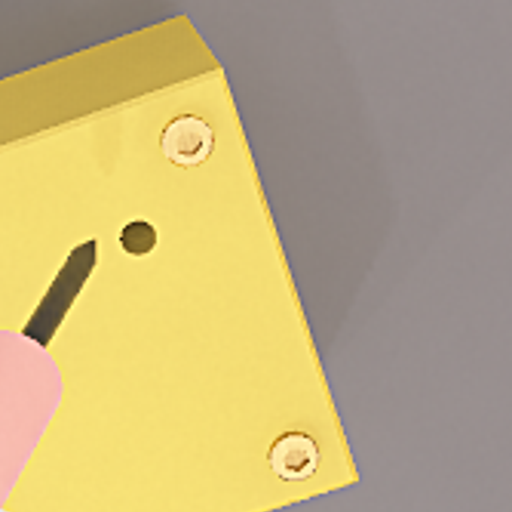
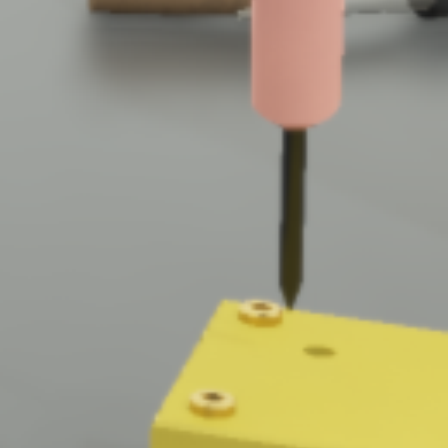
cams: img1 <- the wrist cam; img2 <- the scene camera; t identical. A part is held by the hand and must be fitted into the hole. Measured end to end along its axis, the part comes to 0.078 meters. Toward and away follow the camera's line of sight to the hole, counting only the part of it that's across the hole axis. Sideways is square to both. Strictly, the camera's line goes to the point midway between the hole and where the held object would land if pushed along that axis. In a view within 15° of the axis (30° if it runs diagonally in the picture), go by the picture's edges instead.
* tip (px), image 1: (94,240)
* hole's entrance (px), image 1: (138,238)
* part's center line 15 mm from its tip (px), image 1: (52,309)
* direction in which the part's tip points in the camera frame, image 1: [0.36, -0.37, 0.85]
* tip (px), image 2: (289,310)
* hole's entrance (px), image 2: (319,351)
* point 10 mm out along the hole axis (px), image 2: (328,265)
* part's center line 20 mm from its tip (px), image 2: (293,165)
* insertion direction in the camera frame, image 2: [-0.11, 0.88, 0.47]
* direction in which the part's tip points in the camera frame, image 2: [-0.05, 0.65, 0.76]
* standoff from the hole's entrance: 0.56 cm
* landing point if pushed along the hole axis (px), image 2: (285,359)
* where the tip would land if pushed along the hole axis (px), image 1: (88,222)
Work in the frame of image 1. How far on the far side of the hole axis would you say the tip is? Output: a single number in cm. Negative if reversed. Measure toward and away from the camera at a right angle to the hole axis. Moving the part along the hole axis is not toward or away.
-0.33
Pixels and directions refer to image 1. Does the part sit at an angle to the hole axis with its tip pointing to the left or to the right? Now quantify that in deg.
22° right
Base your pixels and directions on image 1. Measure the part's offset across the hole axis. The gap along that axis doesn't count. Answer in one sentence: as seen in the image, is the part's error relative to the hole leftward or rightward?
Its error is leftward.
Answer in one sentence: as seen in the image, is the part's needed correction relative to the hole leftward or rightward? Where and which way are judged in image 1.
Its needed correction is rightward.
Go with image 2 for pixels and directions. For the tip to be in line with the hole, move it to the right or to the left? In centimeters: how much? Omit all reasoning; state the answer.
0.37 cm right
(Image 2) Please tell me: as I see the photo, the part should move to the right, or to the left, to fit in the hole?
To the right
